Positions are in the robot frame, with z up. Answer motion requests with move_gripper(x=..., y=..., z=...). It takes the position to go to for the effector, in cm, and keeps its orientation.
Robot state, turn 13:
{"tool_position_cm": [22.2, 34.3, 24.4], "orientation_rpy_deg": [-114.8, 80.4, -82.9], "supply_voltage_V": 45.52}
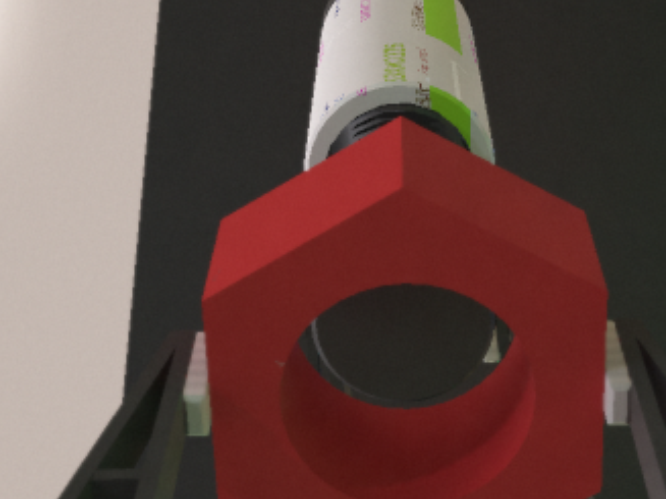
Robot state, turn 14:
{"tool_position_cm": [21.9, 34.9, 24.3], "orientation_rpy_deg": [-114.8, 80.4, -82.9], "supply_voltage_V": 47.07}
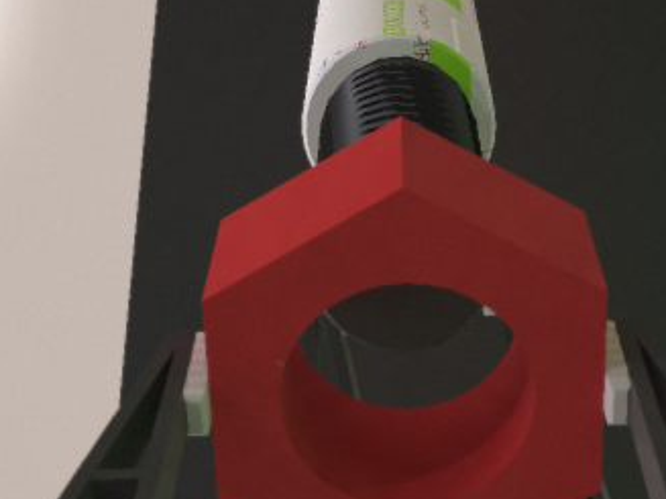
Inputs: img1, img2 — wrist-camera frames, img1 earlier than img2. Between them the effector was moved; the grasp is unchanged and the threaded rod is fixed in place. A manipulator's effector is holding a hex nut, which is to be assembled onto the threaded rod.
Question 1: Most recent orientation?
[-114.8, 80.4, -82.9]
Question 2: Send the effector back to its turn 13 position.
move_gripper(x=22.2, y=34.3, z=24.4)
